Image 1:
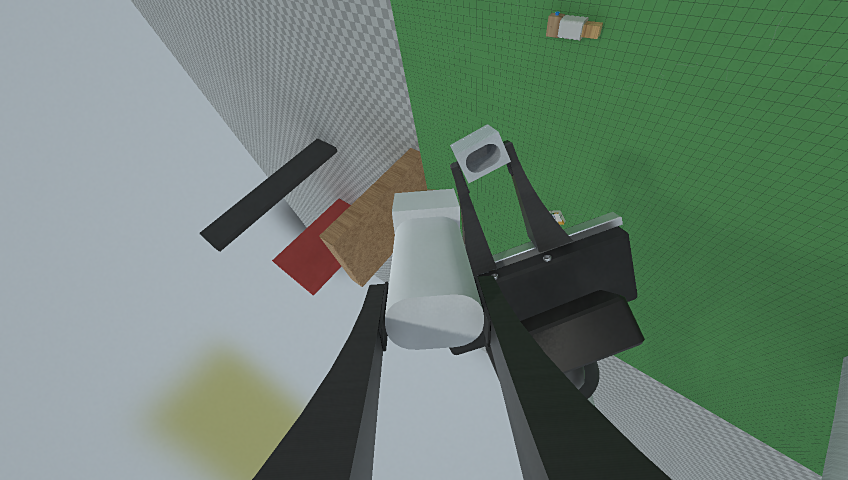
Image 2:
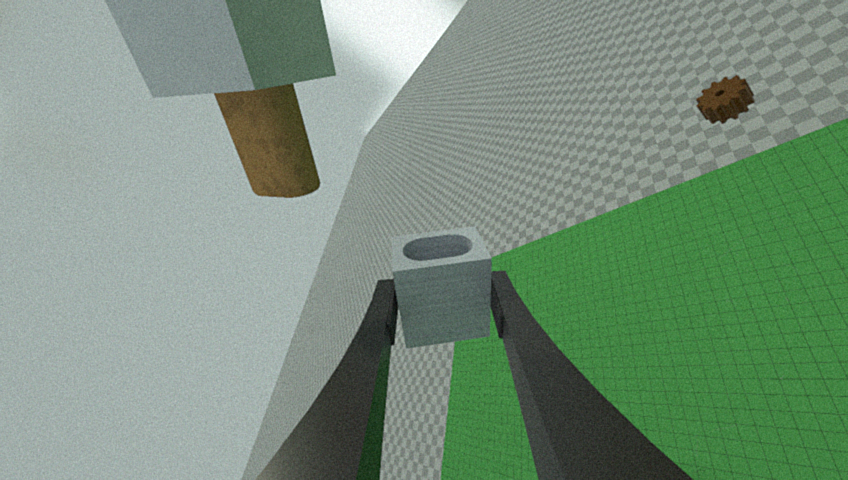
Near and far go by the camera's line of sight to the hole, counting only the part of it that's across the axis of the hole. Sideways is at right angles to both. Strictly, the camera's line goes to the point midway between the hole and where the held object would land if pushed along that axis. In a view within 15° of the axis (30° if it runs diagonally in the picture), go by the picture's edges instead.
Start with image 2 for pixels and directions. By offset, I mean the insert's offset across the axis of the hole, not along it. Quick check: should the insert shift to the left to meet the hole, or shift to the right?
It should shift to the right.

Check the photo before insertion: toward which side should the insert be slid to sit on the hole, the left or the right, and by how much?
The right, 33 mm

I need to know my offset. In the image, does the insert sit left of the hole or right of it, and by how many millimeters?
Left of it, 33 mm
